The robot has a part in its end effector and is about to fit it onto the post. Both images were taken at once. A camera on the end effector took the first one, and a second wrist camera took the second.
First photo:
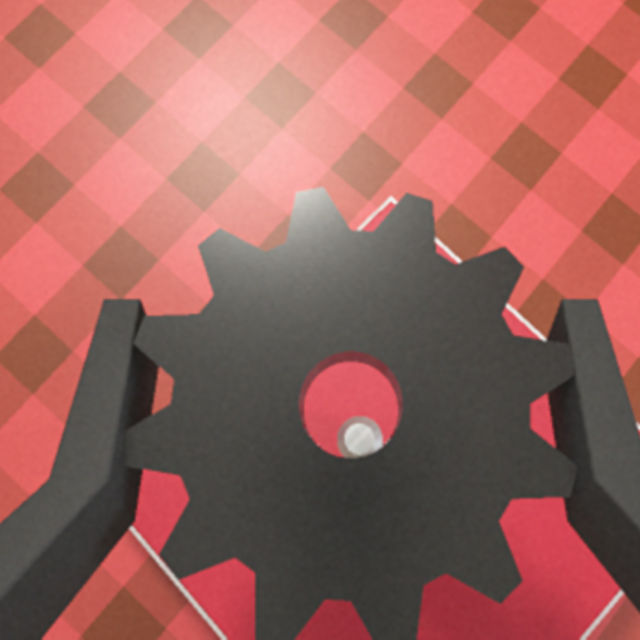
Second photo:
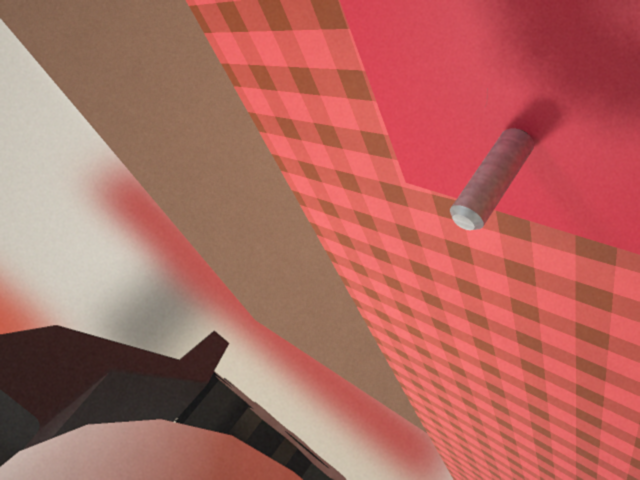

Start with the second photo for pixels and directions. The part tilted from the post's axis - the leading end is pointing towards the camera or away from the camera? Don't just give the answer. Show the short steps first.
If it were straight, the part would be seen about 94° from end-on
It's seen about 92° from end-on
Its back end leans 94 - 92 = 2° towards the camera, so its leading end points away from the camera
Final answer: away

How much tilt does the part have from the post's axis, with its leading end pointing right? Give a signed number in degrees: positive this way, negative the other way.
2

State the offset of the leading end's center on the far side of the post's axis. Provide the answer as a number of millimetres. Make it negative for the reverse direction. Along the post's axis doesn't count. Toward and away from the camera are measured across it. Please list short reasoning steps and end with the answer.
Leading end at (306, 449), post at (463, 222)
Gap along the axis ≈ 65.7 mm
Pushed straight on, it lands at (460, 220)
Its miss has a component of 0.6 px towards the camera
Scale that way ≈ 1.87 px/mm
Offset = 0.6 / 1.87 = 0.3 mm
Final answer: -0.3
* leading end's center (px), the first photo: (350, 409)
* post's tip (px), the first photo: (359, 438)
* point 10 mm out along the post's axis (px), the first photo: (357, 435)
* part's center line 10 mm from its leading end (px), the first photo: (350, 404)
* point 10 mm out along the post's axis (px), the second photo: (443, 252)
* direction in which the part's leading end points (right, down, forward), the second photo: [0.61, -0.73, 0.32]
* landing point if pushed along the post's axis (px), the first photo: (364, 438)
